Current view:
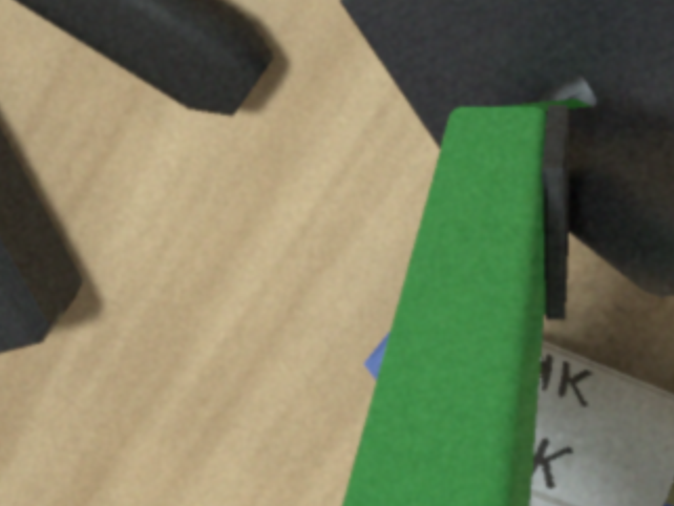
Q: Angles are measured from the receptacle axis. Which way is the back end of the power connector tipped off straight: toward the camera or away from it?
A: The back end is tipped toward the camera.

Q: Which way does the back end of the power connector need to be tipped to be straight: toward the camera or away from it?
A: The back end needs to be tipped away from the camera.

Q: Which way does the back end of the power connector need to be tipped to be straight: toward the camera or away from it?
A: The back end needs to be tipped away from the camera.

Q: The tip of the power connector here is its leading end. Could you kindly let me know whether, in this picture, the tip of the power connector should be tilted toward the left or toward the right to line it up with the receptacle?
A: The tip should be tilted toward the right.

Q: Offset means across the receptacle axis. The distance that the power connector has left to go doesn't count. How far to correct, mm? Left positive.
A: -2.5 mm

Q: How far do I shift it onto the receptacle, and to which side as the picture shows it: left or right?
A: 2.5 mm to the right

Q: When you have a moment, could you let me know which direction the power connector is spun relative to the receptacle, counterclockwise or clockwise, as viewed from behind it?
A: Clockwise

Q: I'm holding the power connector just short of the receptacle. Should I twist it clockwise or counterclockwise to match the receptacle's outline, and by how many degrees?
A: Counterclockwise, 29 degrees.
